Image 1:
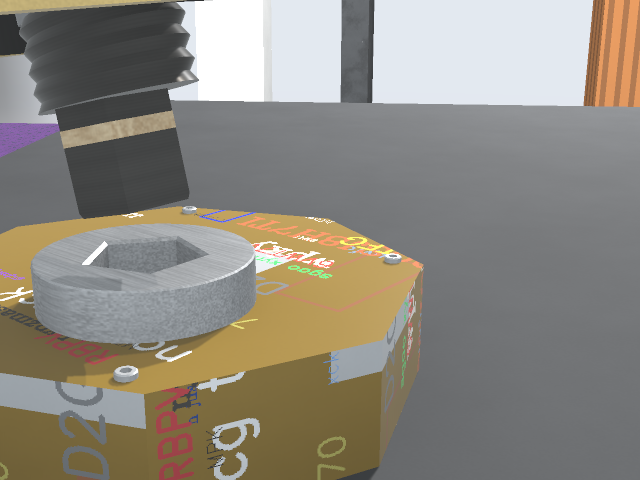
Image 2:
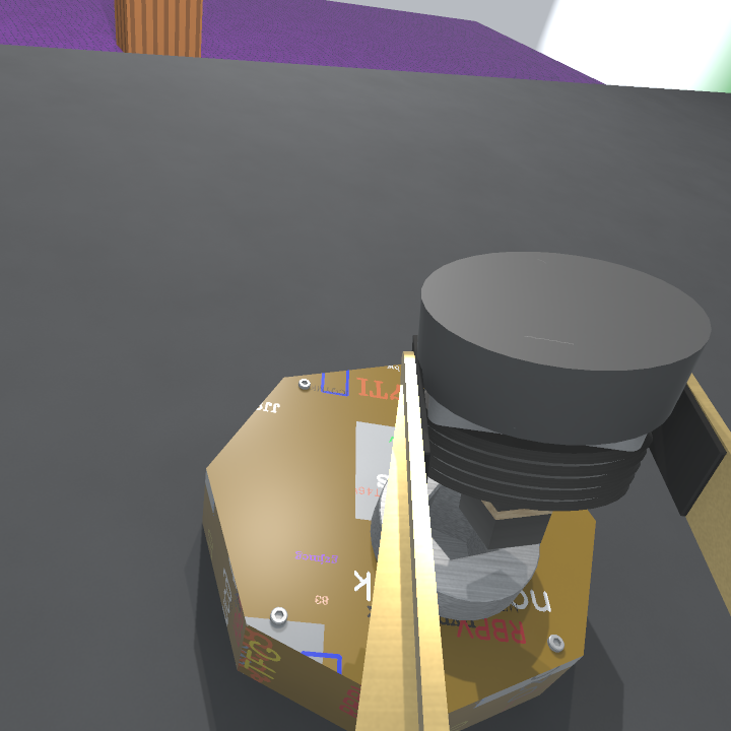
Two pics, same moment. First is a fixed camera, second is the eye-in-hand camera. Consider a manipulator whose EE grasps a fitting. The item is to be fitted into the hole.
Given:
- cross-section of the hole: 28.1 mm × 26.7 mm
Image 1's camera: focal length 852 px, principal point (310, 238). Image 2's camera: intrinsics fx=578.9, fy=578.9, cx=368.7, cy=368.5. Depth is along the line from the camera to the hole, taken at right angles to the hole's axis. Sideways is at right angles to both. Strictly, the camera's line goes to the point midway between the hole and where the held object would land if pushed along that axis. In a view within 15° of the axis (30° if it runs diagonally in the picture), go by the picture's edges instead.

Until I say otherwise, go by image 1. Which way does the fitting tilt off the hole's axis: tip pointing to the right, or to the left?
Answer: Right
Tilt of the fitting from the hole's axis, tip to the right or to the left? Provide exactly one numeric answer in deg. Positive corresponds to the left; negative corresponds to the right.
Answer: -9
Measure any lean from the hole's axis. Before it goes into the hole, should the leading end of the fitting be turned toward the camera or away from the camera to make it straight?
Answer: away
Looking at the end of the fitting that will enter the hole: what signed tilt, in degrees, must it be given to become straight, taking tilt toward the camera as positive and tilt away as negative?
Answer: -10°
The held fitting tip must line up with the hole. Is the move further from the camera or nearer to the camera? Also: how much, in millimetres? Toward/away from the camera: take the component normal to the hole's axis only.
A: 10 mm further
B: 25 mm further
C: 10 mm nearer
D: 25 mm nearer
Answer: A
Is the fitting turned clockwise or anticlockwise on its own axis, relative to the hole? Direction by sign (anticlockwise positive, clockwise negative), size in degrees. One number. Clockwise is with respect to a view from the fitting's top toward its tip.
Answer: -11
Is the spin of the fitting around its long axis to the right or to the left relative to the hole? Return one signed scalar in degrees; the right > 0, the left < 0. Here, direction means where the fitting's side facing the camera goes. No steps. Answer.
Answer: -11
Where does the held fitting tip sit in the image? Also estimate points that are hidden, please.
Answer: (138, 206)
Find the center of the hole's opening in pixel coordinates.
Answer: (145, 253)
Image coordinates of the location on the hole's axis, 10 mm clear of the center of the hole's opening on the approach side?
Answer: (143, 213)
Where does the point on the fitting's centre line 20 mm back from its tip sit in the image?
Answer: (119, 119)
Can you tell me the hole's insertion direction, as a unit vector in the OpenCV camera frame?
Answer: [0.00, 0.96, 0.29]
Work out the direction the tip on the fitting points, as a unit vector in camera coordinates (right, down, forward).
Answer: [0.18, 0.97, 0.16]
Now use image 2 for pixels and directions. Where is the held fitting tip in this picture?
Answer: (502, 516)
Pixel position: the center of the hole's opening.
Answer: (460, 520)
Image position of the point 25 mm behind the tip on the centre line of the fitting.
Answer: (517, 463)
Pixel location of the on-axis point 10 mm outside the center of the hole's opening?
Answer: (471, 502)
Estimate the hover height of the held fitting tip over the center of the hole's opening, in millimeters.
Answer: 14
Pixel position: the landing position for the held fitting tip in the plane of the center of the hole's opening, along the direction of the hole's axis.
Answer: (485, 543)
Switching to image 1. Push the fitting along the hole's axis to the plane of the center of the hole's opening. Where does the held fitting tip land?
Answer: (142, 266)
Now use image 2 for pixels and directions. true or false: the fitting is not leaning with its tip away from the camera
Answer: false
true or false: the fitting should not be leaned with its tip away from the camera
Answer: true
